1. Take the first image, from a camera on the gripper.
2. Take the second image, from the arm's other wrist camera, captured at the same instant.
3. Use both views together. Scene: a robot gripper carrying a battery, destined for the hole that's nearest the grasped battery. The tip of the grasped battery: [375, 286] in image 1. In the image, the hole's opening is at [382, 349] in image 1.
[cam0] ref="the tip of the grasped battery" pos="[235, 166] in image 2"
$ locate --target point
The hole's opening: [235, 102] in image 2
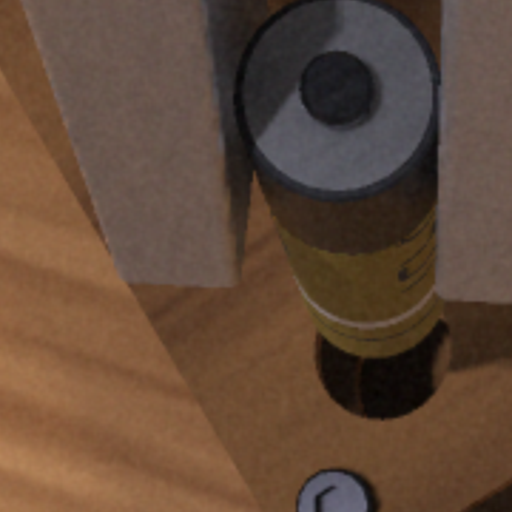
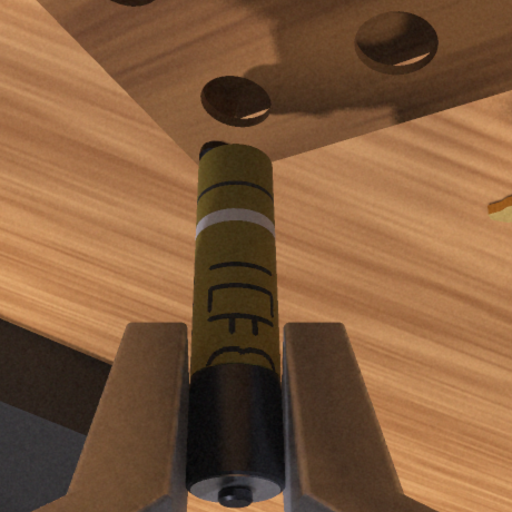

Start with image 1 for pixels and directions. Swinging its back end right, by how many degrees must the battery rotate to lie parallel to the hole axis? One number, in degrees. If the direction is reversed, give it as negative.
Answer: -10.2

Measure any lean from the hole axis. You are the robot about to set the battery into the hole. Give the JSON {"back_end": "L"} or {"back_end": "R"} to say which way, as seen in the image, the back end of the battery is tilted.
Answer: {"back_end": "R"}

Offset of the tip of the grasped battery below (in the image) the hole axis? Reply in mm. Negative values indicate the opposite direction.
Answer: -2

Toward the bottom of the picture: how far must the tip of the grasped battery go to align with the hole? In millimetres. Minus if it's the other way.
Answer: +2
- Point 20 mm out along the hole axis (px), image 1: [321, 296]
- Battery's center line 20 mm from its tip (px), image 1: [361, 216]
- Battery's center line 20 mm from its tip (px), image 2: [235, 289]
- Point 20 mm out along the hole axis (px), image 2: [210, 203]
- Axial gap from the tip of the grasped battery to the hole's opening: 14 mm
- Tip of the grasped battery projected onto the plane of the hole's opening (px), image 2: [251, 95]
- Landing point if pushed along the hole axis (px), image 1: [414, 325]
